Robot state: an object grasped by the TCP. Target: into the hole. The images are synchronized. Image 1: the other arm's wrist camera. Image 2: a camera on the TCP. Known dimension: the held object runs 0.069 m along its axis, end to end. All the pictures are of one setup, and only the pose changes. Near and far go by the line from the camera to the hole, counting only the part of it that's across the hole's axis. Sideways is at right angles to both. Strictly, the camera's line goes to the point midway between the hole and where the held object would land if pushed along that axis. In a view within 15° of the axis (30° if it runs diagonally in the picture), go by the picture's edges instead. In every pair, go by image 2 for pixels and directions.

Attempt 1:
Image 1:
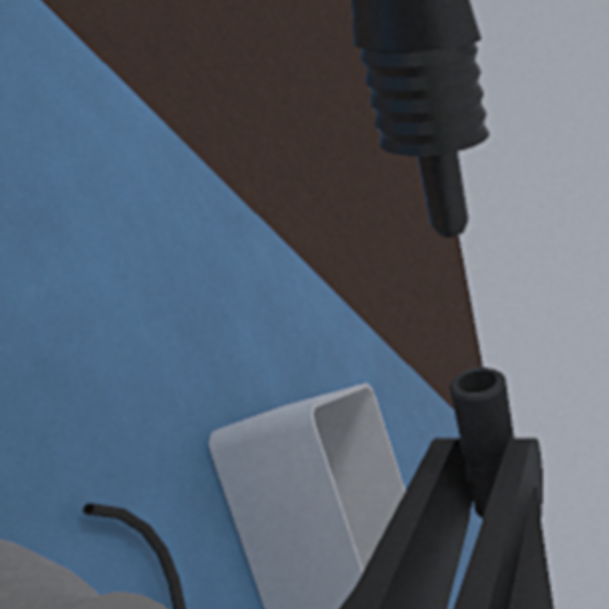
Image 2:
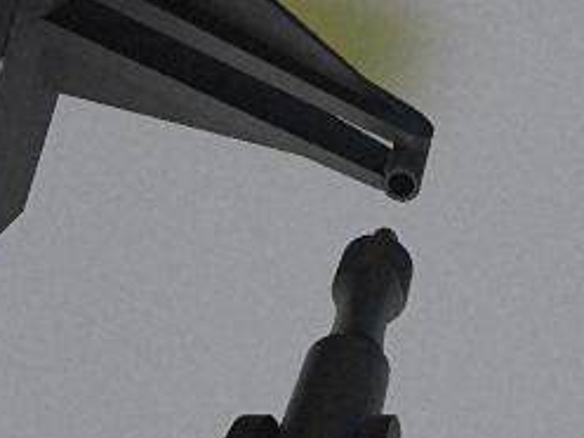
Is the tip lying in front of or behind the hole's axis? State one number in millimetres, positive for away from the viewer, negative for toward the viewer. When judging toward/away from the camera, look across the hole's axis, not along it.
0.0
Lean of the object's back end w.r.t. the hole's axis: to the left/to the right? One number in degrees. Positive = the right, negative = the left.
0
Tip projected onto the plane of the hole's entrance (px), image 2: [400, 185]
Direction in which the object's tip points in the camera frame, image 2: [0.03, -0.55, 0.83]
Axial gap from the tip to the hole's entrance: 22.3 mm

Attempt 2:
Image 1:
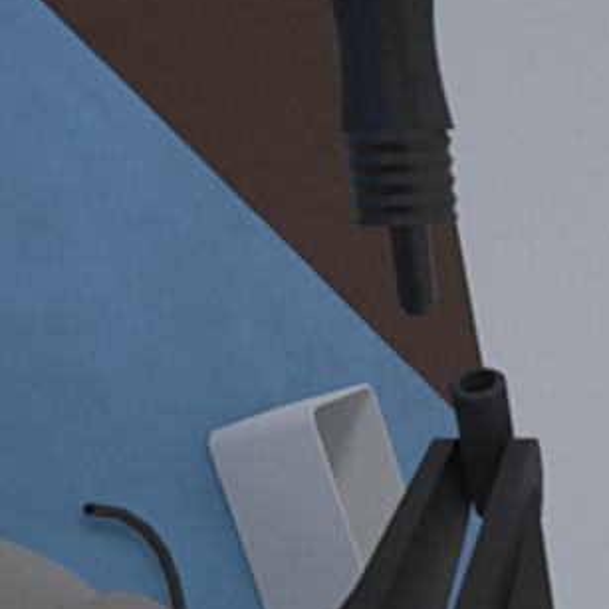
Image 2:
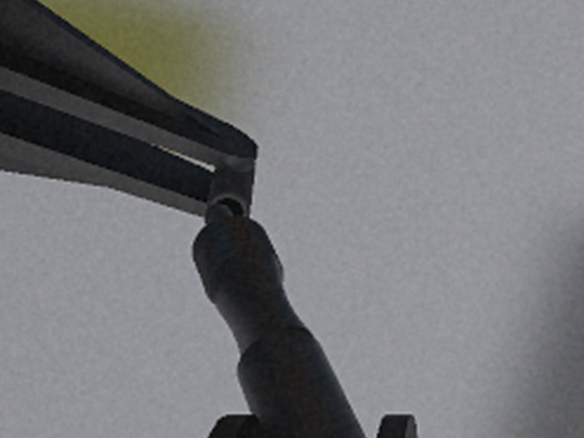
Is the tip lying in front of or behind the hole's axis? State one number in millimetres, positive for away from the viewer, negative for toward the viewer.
-5.5
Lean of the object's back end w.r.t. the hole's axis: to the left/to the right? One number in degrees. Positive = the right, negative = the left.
+17
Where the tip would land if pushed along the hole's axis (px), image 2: [221, 181]
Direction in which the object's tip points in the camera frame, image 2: [-0.43, -0.61, 0.67]
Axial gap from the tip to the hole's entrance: 12.9 mm

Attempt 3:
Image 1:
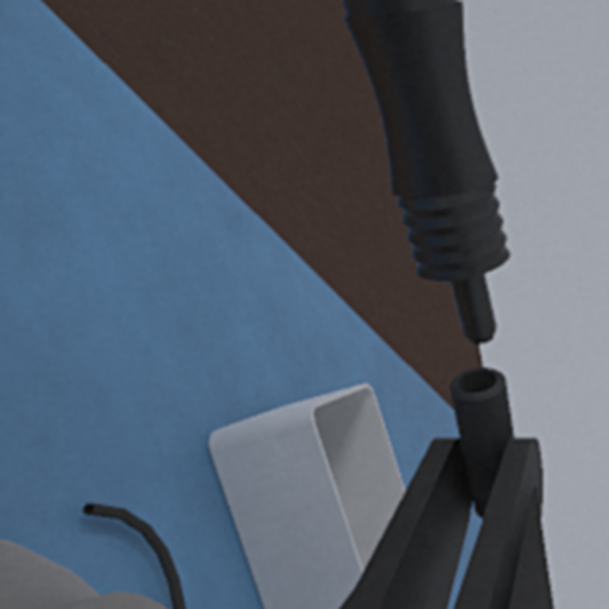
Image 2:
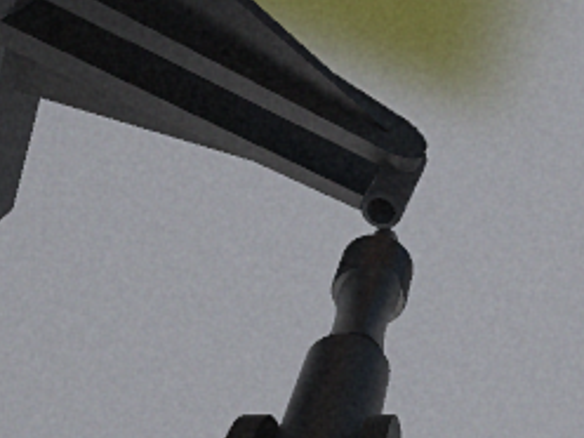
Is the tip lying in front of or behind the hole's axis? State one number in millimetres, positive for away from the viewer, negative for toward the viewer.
+0.9
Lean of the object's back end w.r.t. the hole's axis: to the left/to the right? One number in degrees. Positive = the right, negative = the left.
+4
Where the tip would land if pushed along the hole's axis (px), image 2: [392, 222]
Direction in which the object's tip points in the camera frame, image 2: [0.03, -0.55, 0.83]
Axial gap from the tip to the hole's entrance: 5.1 mm

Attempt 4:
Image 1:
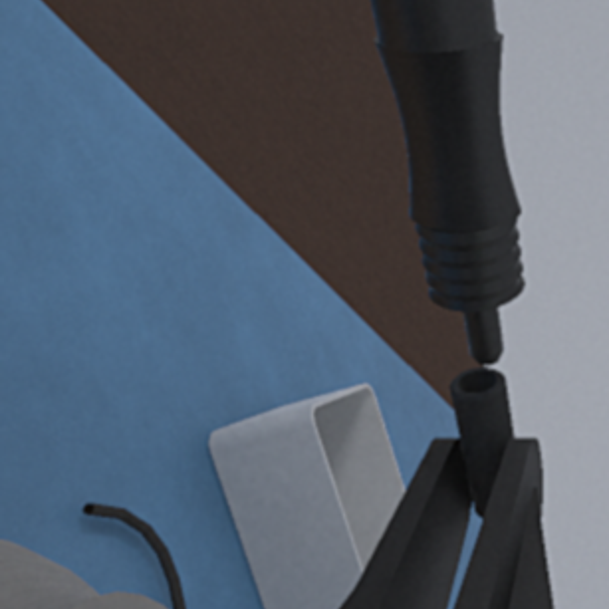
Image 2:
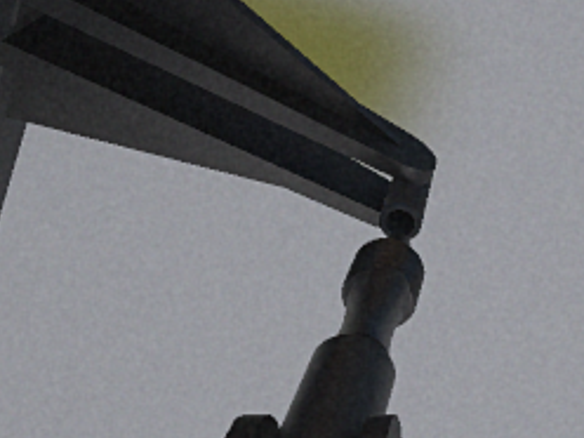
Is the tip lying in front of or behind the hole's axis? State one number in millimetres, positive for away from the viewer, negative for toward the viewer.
+1.9
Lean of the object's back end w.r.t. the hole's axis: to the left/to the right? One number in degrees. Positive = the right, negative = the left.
-2
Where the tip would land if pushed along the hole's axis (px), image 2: [401, 233]
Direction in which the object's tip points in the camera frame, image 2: [0.07, -0.54, 0.84]
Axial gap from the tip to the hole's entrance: 3.0 mm

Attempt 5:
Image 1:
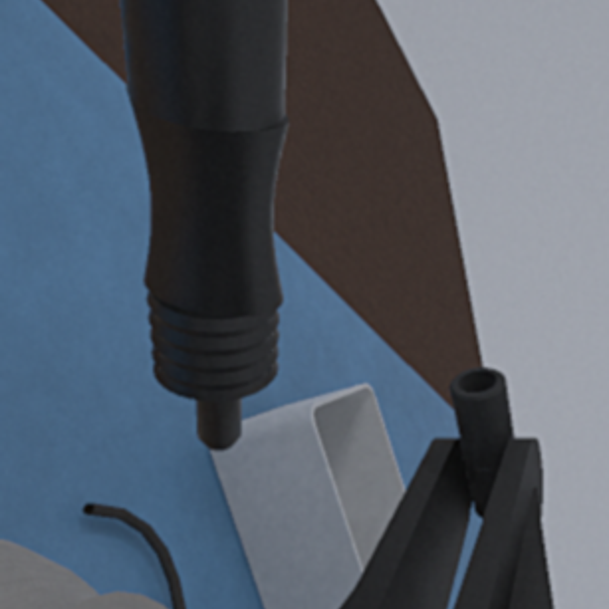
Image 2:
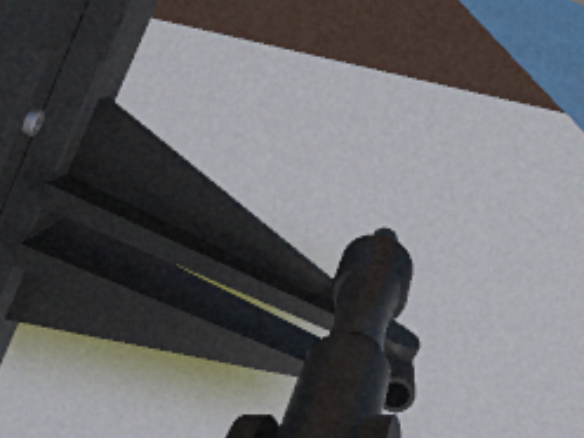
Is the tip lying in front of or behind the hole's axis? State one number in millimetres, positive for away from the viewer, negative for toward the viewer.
-31.7
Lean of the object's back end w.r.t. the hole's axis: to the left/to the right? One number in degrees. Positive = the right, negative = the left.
-7
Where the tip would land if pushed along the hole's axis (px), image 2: [386, 232]
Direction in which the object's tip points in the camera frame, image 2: [0.03, -0.55, 0.83]
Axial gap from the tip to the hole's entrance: 2.7 mm
